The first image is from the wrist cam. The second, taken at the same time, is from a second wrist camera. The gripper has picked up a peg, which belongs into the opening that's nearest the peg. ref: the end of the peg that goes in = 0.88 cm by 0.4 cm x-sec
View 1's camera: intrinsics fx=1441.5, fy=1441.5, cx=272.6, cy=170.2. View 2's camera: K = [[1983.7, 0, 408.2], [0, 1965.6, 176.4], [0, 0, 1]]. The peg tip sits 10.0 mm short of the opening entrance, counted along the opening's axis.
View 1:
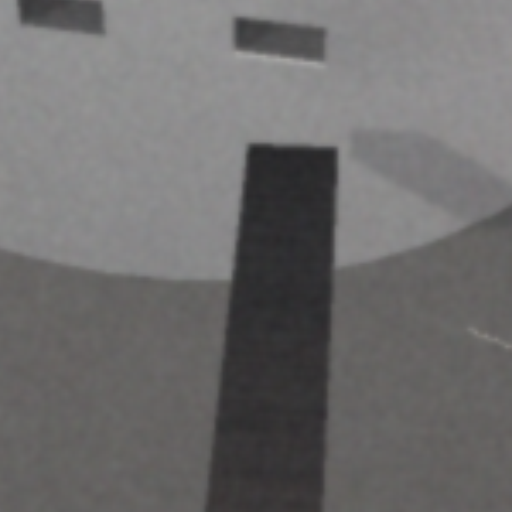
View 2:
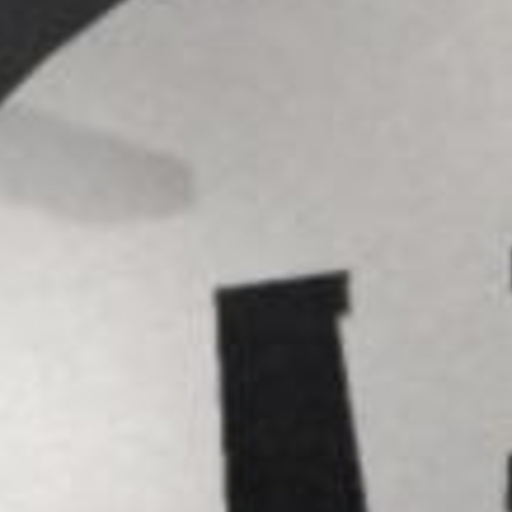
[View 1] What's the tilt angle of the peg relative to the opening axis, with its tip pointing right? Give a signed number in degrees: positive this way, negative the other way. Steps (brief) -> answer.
Tip at [293, 158]
30 mm back along its center line: [274, 398]
If it were straight, that would be at [219, 391]
The difference has a component of 54.1 px right
At about 12.1 px/mm, that's 54.1 / 12.1 = 4.5 mm
Its back end leans asin(4.5 / 30) = 9° that way, so its tip points left
Answer: -9
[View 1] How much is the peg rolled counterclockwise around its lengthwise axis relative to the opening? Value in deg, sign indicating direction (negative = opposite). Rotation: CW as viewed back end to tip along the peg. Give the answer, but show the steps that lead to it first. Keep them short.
Across its tip, its midline runs from [248, 156] to [338, 160]
Matched to the opening, that would run from [248, 156] to [338, 160]
So it's rolled about 0°
Answer: 0
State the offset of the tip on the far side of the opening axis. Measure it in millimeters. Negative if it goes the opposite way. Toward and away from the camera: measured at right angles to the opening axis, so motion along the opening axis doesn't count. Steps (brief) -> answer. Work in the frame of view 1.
View 1: tip at [293, 158], opening at [279, 41]
View 2: tip at [274, 303], opening at [294, 301]
Let g be the gap along the axis, d the offset away from view 1's camera, and s the offset to the right in view 1
s ≈ 5.0 mm
In view 1 it looks 10.3 mm out along the axis: 0.62 g + 0.79 d - 0.02 s = 10.3
In view 2 it looks -0.4 mm out along the axis: 0.56 g - 0.71 d - 0.43 s = -0.4
Solving: g = 9.9 mm, d = 5.4 mm
Answer: +5.4
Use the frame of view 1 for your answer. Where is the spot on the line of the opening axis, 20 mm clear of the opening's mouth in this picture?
[233, 170]
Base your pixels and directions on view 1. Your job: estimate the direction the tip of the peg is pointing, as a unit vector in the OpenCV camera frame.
[0.06, -0.67, 0.74]
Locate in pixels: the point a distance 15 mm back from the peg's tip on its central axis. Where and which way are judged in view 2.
[285, 418]
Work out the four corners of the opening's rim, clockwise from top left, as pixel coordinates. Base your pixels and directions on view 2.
[238, 287], [349, 271], [349, 315], [240, 331]
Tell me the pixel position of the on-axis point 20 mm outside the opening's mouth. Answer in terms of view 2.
[353, 442]
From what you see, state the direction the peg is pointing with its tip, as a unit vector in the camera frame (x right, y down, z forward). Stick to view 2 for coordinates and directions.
[-0.11, -0.47, 0.88]
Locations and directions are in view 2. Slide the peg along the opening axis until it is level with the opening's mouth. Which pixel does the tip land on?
[248, 239]
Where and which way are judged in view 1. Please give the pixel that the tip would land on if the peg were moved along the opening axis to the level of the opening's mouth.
[312, 96]
